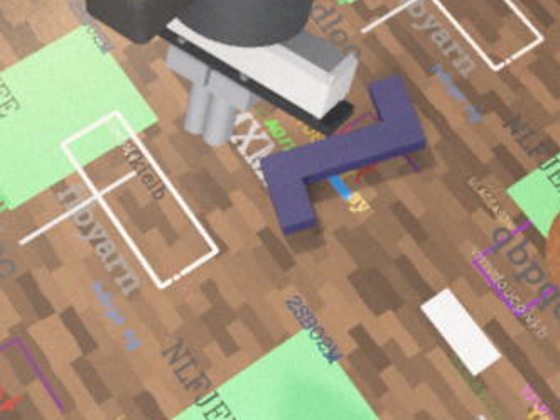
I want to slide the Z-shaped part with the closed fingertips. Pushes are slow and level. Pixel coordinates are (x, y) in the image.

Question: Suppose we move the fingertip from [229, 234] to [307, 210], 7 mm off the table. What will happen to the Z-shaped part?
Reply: It slides, and turns counterclockwise by about 15° (seen from above).
